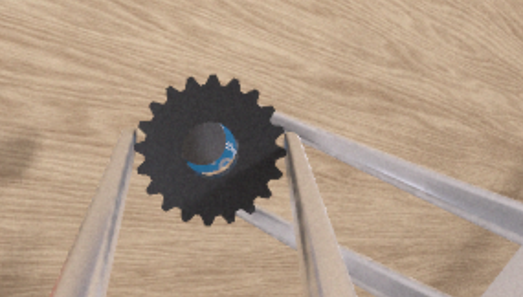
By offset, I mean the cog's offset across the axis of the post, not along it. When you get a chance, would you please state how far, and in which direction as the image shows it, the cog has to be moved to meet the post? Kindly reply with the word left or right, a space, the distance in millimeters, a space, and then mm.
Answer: left 1.7 mm

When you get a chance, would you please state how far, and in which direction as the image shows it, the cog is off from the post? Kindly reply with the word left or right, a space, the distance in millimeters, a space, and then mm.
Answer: right 1.7 mm

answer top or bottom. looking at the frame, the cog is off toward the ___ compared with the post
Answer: bottom
